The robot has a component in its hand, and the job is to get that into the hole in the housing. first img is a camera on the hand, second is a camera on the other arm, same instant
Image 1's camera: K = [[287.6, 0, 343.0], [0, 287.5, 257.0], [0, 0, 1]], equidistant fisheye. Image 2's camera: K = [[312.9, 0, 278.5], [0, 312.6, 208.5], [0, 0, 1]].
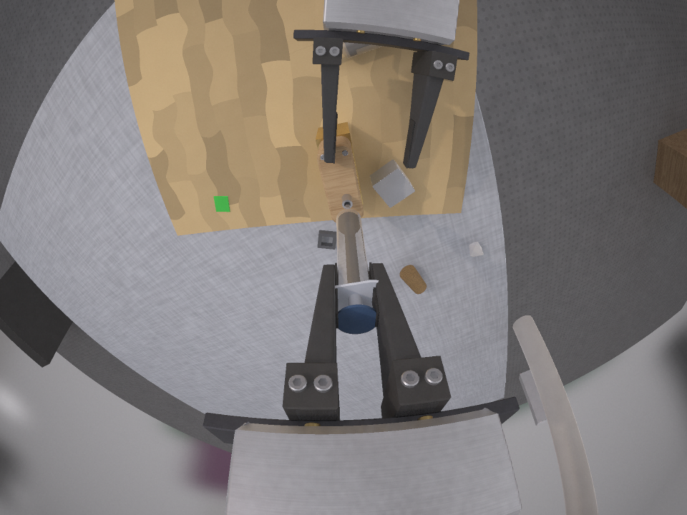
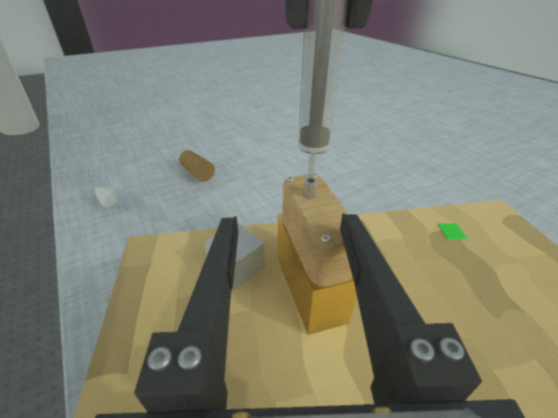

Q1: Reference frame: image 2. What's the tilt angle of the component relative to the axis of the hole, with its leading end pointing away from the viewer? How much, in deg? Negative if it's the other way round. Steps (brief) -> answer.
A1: Leading end at (311, 175)
50 mm back along its center line: (318, 88)
If it were straight, that would be at (318, 88)
The difference has a component of 0.0 px away from the viewer
At about 0.66 px/mm, that's 0.0 / 0.66 = 0.0 mm
Its rear end leans asin(0.0 / 50) = 0° that way
=> 0
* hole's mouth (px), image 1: (347, 204)
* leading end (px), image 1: (347, 206)
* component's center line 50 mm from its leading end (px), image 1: (350, 244)
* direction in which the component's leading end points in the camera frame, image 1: [-0.03, -0.63, 0.78]
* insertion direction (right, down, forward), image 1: [-0.03, -0.63, 0.78]
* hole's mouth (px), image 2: (310, 180)
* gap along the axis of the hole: 3.2 mm
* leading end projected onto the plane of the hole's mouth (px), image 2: (310, 180)
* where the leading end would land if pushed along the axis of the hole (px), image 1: (347, 204)
